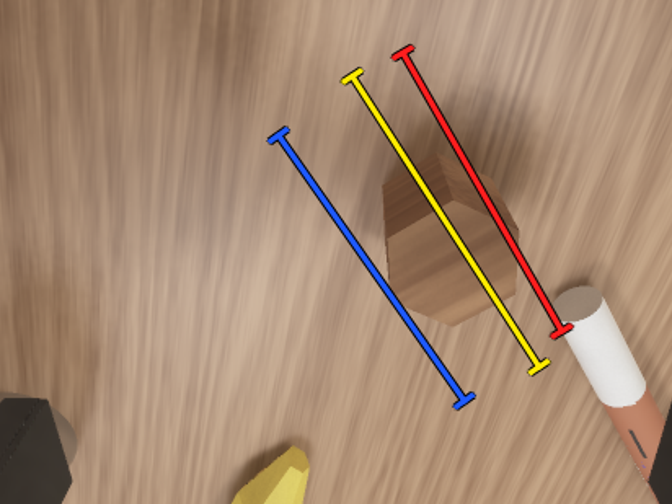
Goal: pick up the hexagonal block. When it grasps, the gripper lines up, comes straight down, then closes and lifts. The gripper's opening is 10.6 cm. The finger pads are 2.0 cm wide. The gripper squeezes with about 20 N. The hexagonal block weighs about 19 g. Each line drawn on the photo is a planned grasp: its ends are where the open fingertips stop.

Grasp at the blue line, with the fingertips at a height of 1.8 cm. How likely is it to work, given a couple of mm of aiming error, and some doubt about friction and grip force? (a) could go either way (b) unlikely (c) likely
b
